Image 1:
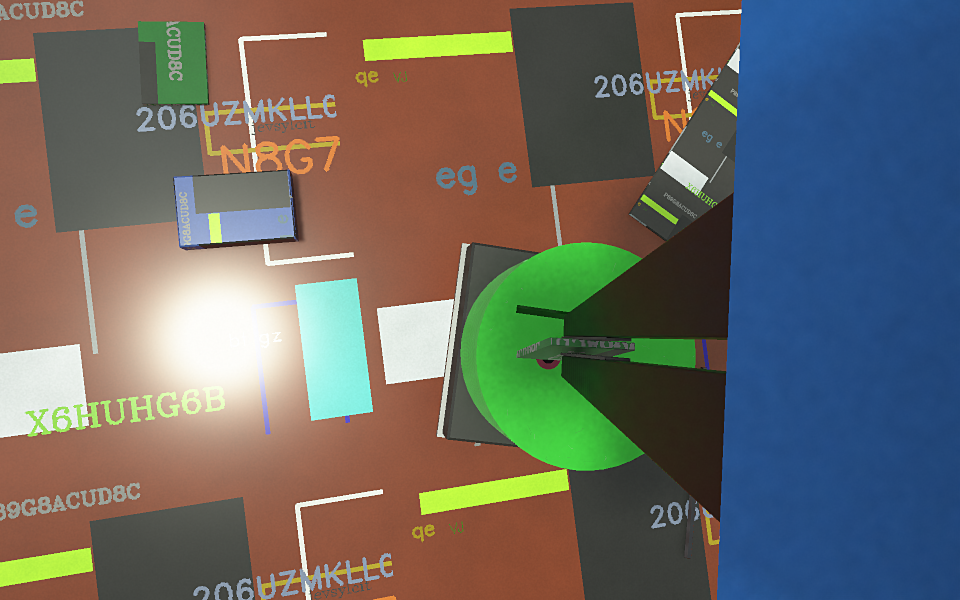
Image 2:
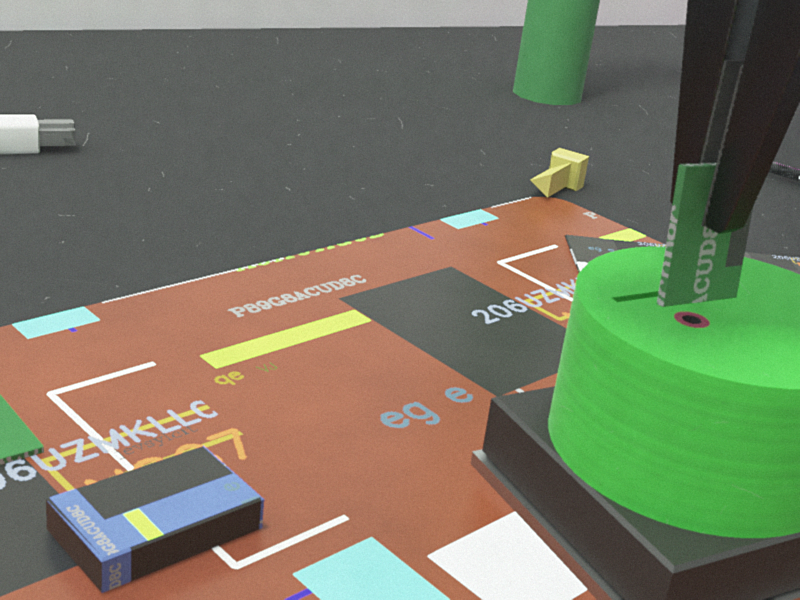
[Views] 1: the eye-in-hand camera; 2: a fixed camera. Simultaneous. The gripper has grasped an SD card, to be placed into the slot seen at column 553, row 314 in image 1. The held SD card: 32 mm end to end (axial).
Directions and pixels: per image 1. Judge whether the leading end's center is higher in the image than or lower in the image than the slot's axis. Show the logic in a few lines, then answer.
Leading end at x=553, y=356, slot at x=553, y=314
Gap along the axis ≈ 4.7 mm
Pushed straight in, it lands at x=549, y=356
Its miss has a component of 42.3 px down in the image
Scale that way ≈ 3.13 px/mm
Offset = 42.3 / 3.13 = 13.5 mm
Final answer: lower
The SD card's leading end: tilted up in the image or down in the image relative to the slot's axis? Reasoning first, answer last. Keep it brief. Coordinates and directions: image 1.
Leading end at x=553, y=356
30 mm back along its center line: x=590, y=344
If it were straight, that would be at x=583, y=360
The difference has a component of 15.6 px up in the image
At about 3.75 px/mm, that's 15.6 / 3.75 = 4.2 mm
Its tail end leans asin(4.2 / 30) = 8° that way, so its leading end points down in the image
Final answer: down
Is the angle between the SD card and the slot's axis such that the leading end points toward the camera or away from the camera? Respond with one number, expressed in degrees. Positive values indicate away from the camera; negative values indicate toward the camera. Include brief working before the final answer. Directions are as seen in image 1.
Leading end at x=553, y=356
30 mm back along its center line: x=590, y=344
If it were straight, that would be at x=583, y=360
The difference has a component of 7.3 px away from the camera
At about 3.6 px/mm, that's 7.3 / 3.6 = 2.0 mm
Its tail end leans asin(2.0 / 30) = 4° that way, so its leading end points toward the camera
Final answer: -4
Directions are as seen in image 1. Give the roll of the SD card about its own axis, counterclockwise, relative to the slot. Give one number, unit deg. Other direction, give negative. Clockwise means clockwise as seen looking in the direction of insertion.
+4
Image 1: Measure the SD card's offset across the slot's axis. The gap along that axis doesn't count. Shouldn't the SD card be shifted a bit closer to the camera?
No
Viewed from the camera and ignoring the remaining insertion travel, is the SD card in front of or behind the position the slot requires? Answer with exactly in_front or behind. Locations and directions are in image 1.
in_front
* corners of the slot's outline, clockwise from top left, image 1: x=517, y=304, x=590, y=315, x=589, y=323, x=516, y=312
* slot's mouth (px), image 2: x=654, y=294
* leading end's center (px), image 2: x=697, y=301
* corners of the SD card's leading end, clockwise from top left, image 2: x=656, y=304, x=729, y=295, x=736, y=298, x=663, y=307
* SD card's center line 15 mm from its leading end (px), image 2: x=708, y=238
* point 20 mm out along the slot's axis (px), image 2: x=672, y=217
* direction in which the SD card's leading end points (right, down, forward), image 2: [-0.09, 0.95, 0.29]
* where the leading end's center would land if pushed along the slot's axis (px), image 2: x=692, y=319
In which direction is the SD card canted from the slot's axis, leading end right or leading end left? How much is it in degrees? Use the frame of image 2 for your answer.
right, 4°
